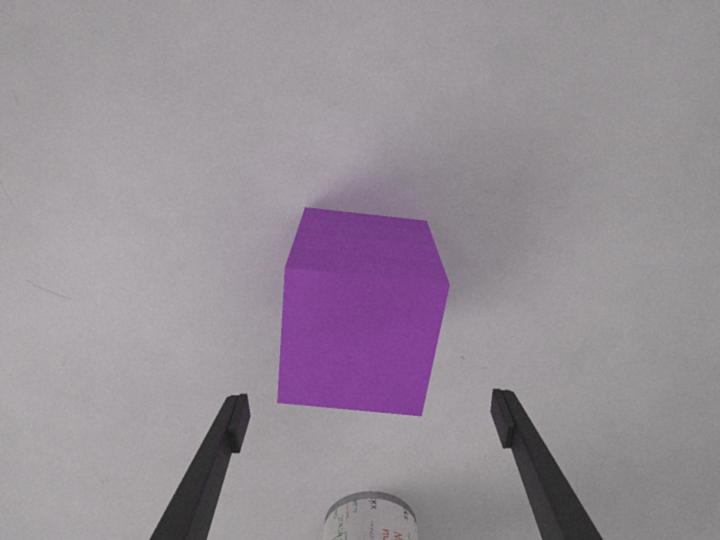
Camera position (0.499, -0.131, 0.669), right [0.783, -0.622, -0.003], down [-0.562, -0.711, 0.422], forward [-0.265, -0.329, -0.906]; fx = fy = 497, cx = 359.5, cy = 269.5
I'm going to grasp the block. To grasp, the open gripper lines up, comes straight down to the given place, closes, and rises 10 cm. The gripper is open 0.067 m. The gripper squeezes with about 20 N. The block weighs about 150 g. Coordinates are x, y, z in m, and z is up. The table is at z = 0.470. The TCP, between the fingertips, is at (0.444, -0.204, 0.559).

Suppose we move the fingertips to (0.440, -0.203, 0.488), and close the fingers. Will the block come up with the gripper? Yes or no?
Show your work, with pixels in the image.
Open fingertips: (277, 292) and (441, 288)
Their height above the table: 0.018 m
Way in: clear.
The fingers overlap it by 0.042 m from their tips.
Width at the pads: 0.052 m
Once gripped, the pads press on it about 10° from head-on.
Weight: about 150 g
Center of mass: (358, 303), 0.001 m horizontally from the middle of where it's gripped
The pads can hold that.
Answer: Yes

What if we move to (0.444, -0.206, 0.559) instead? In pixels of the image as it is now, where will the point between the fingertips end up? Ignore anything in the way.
(374, 406)

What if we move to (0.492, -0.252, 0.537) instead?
(577, 377)

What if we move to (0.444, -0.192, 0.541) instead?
(344, 338)

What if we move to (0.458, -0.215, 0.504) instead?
(414, 303)

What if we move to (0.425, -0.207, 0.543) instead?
(327, 403)

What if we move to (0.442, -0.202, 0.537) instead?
(360, 354)
